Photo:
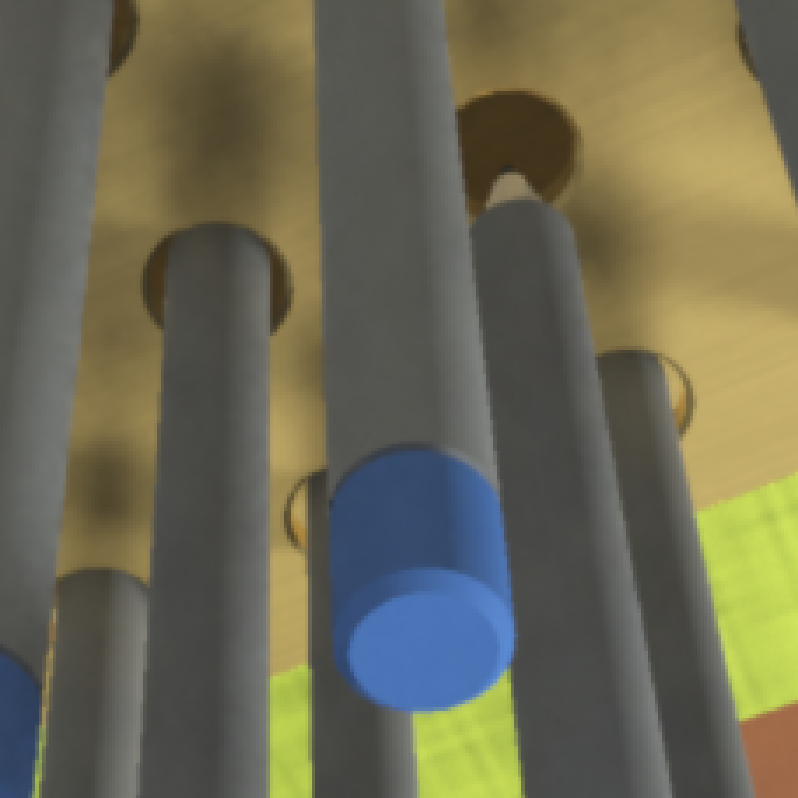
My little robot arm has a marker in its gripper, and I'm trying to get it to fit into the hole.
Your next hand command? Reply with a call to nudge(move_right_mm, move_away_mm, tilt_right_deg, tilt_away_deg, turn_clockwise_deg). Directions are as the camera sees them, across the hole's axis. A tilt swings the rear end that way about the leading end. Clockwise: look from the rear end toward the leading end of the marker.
nudge(0.0, 0.0, 0, 0, 0)
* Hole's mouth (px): [506, 161]
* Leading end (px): [507, 168]
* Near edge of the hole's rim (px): [497, 94]
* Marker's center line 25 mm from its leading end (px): [526, 298]
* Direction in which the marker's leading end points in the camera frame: [-0.04, -0.72, 0.69]
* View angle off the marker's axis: 29 deg
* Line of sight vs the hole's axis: 28 deg
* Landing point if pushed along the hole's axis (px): [506, 161]
